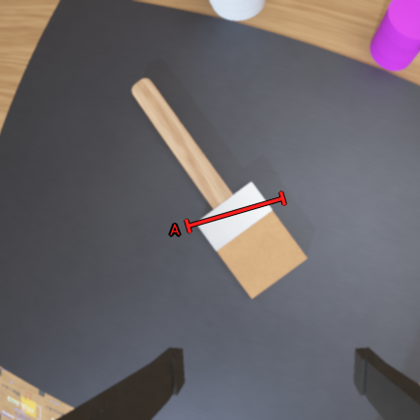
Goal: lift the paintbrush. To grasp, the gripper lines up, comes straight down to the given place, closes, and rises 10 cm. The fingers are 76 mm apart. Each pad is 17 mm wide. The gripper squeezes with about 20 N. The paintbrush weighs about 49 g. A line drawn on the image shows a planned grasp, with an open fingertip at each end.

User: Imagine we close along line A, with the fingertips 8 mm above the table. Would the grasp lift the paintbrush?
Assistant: Yes
